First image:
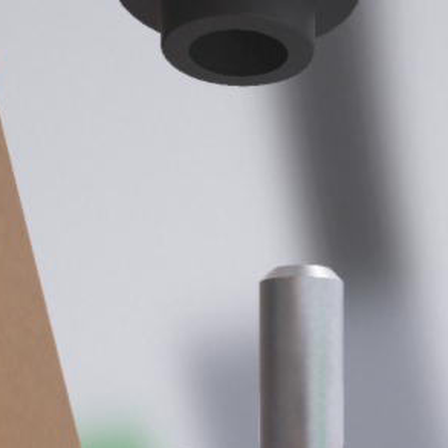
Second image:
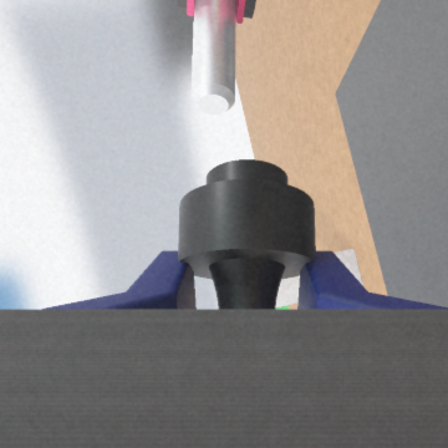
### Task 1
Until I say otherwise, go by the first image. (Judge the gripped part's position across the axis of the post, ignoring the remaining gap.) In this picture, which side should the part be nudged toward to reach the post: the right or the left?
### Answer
It should be nudged toward the right.
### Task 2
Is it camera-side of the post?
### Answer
Yes.
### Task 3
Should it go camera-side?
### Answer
No.
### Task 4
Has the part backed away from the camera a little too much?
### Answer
No
